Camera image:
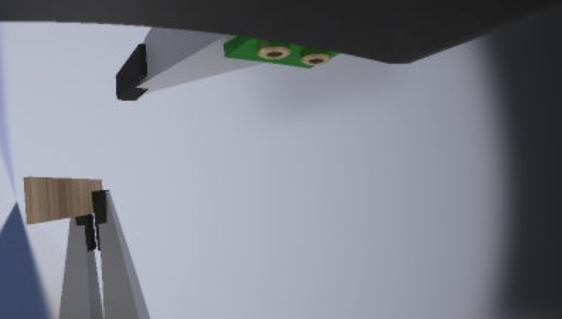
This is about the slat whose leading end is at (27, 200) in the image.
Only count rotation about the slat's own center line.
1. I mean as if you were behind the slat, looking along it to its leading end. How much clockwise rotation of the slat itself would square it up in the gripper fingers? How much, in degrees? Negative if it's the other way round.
+3

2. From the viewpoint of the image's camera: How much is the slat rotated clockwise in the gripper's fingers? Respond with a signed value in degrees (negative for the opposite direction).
+3

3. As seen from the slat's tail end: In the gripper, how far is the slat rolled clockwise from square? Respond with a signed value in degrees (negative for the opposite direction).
-3
